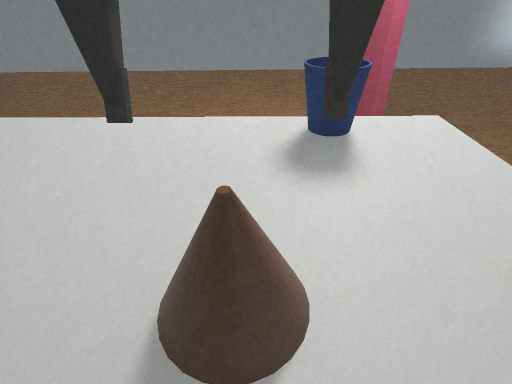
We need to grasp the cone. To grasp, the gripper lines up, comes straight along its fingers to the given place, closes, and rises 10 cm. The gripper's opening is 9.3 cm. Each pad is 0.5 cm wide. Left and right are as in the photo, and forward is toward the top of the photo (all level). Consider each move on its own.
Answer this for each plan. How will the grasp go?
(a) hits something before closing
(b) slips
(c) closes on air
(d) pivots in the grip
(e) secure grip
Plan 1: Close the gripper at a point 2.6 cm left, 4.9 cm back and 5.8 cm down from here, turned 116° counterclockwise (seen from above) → c
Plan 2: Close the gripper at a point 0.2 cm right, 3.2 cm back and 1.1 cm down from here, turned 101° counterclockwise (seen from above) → c
